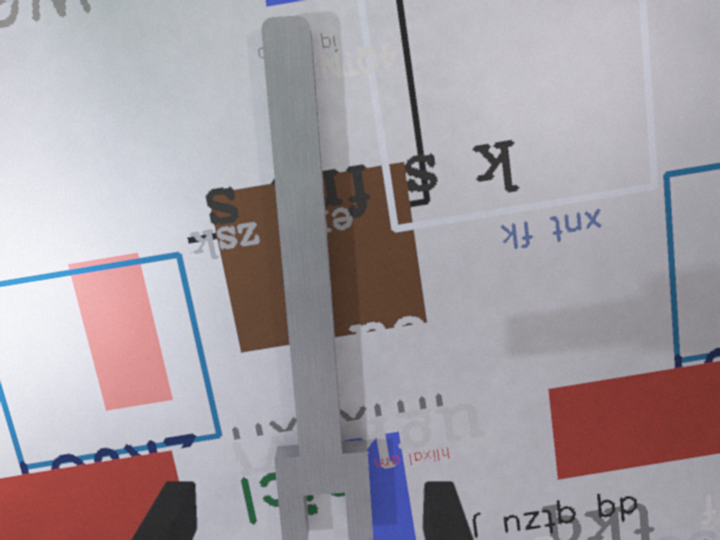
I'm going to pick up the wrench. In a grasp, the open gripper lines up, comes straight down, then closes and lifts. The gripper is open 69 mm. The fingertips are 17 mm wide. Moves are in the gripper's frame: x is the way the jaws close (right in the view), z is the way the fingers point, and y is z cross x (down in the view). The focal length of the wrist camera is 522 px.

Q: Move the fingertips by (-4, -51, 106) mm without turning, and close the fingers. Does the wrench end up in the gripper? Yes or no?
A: Yes

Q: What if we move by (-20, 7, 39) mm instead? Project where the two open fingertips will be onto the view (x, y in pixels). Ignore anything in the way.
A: (173, 458) and (354, 459)

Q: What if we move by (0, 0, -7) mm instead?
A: (191, 517) and (425, 517)

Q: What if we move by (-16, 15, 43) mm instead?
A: (189, 471) and (365, 471)

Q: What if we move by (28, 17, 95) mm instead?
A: (310, 417) and (449, 418)
